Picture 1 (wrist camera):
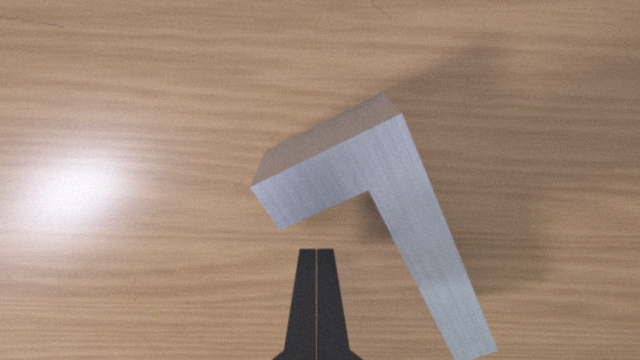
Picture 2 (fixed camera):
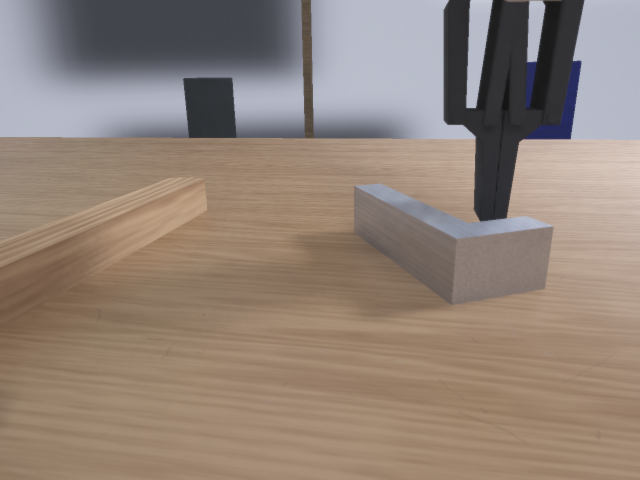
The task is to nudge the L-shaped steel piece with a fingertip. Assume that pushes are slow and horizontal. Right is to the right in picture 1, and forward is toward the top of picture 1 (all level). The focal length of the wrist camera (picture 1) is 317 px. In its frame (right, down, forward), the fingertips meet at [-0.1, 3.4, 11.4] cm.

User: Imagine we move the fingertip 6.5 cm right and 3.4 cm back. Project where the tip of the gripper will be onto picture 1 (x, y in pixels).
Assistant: [474, 336]

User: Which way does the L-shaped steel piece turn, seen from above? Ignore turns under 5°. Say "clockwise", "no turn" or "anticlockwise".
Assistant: anticlockwise
